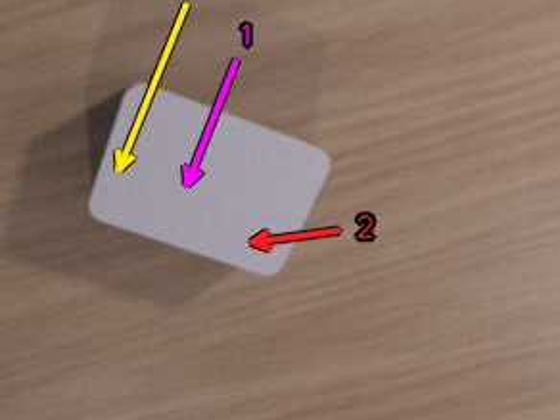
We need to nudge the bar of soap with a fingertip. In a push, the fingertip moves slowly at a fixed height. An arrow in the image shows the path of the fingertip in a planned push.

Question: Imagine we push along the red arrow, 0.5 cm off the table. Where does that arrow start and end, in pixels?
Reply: From (338, 230) to (252, 242)

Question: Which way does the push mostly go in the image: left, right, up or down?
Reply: left

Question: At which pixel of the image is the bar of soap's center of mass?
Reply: (203, 179)

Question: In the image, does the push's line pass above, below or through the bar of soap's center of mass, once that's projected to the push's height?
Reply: Below it

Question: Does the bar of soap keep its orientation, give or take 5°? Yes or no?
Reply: No
